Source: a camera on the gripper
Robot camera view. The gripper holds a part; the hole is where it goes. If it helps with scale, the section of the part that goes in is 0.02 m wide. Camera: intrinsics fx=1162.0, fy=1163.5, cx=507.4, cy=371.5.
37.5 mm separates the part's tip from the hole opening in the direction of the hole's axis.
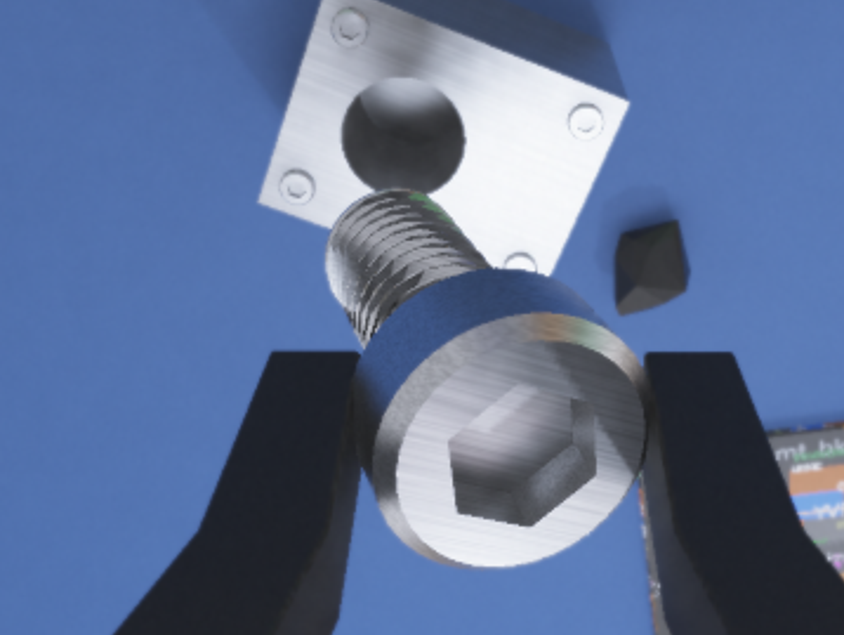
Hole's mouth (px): (403, 140)
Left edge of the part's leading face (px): (328, 244)
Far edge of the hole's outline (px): (391, 197)
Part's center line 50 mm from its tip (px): (504, 427)
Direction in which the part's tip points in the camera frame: [-0.33, -0.46, 0.83]
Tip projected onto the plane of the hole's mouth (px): (408, 161)
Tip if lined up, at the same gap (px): (384, 225)

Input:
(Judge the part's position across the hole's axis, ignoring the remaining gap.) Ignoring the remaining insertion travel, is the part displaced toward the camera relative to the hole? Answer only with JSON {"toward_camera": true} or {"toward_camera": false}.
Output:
{"toward_camera": false}

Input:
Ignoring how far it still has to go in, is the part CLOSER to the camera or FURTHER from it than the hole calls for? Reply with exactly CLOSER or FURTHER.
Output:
FURTHER

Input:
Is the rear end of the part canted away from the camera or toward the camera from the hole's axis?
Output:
Toward
